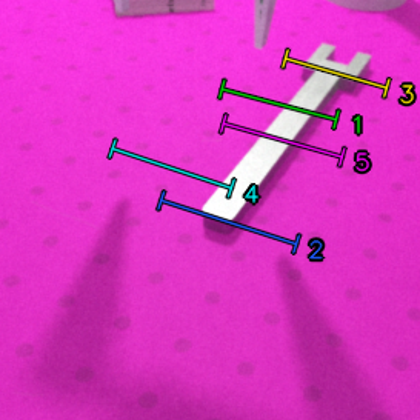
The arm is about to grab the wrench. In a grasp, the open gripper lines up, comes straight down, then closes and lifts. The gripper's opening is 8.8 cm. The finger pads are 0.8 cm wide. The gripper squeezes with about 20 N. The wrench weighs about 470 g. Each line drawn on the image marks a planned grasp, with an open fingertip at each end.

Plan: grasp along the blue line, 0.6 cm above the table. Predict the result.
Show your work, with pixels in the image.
Open fingertips: (161, 200) and (296, 244)
Way in: clear.
The fingers overlap it by 0.5 cm from their tips.
Width at the pads: 1.8 cm
Once gripped, the pads press on it head-on.
Weight: about 470 g
Center of mass: (297, 117), 12.4 cm horizontally from the middle of where it's gripped
That's more twist than the pads can resist.
Answer: It swings in the fingers, since they grip too far from its center of mass.
